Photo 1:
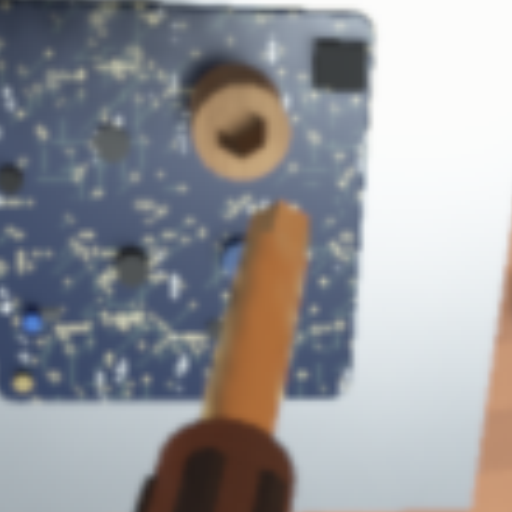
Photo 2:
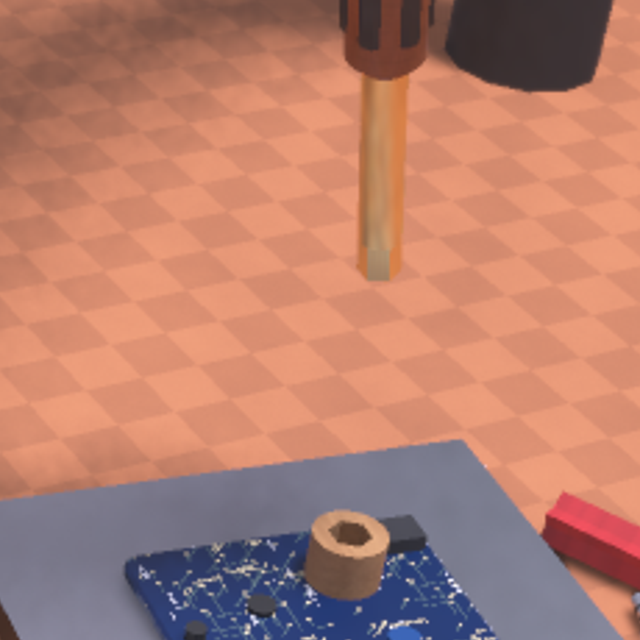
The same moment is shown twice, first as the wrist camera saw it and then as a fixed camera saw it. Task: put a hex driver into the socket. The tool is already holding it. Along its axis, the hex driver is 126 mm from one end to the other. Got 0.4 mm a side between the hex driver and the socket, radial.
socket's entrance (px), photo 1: [242, 133]
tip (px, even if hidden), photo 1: [280, 227]
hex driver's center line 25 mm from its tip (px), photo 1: [260, 319]
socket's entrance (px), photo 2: [350, 533]
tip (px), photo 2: [378, 270]
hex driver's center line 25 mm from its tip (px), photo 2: [381, 181]
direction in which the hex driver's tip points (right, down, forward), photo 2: [0.10, 0.68, 0.73]
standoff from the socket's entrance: 65.1 mm
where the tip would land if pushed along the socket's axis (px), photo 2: [331, 509]
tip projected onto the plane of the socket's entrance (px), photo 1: [241, 80]

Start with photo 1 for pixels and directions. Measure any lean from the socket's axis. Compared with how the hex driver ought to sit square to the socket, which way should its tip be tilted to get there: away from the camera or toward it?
Away from the camera

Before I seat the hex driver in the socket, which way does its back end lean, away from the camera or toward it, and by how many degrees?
Away from the camera, by 3 degrees.

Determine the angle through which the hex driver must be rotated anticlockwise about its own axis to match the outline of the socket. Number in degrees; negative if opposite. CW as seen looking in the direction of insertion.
-3

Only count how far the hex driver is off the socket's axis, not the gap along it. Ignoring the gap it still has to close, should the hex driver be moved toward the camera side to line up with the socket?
No

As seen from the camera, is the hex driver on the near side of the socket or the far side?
near
